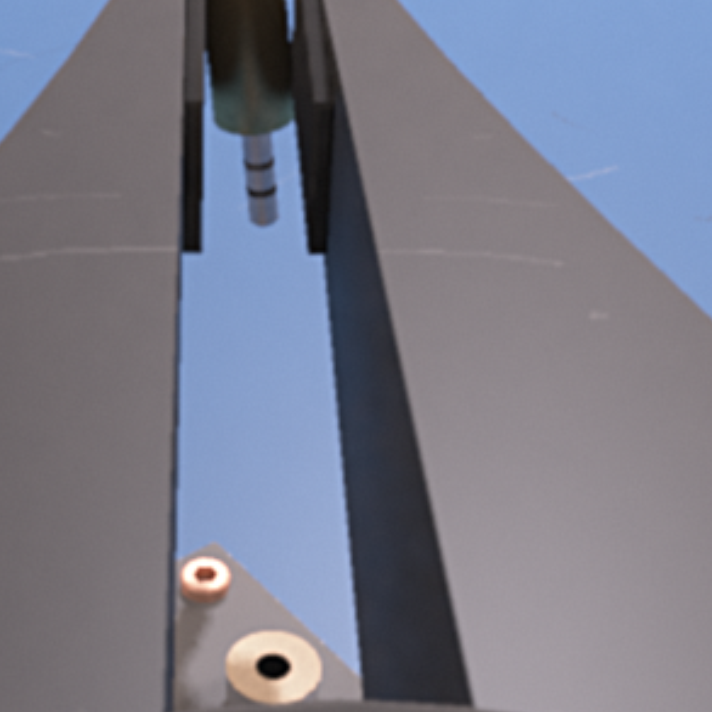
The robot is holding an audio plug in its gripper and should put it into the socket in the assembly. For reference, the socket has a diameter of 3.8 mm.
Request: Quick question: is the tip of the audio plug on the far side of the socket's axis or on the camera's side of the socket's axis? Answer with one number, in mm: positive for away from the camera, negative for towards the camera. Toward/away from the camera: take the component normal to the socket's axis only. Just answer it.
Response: 39.8

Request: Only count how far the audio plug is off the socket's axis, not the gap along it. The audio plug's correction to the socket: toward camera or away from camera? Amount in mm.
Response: Toward camera, 39.8 mm.

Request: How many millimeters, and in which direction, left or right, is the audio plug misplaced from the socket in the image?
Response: 2.7 mm, left

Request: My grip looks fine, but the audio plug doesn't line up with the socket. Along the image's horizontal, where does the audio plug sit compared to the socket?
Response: To the left of it.
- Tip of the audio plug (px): (264, 221)
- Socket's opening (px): (273, 666)
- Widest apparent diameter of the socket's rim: 37 px
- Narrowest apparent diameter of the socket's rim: 27 px
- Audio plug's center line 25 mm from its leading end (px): (246, 27)
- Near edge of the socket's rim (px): (272, 680)
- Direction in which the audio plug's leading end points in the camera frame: [0.08, 0.88, 0.46]
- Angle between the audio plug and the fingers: 90°
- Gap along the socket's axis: 29.2 mm
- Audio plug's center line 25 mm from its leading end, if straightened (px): (270, 25)
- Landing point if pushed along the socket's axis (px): (257, 423)
